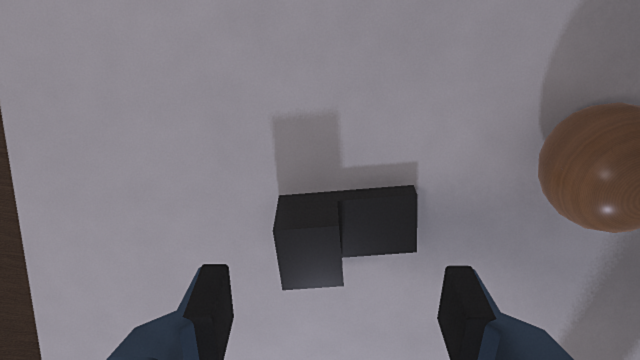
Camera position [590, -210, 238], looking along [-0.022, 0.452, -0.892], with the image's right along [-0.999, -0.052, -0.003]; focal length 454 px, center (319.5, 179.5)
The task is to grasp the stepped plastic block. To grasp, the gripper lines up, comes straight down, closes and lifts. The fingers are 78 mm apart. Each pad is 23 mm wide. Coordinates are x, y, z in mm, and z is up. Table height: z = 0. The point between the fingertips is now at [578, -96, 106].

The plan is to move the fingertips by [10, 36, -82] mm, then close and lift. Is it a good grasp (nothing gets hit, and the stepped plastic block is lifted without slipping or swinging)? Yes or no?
Yes
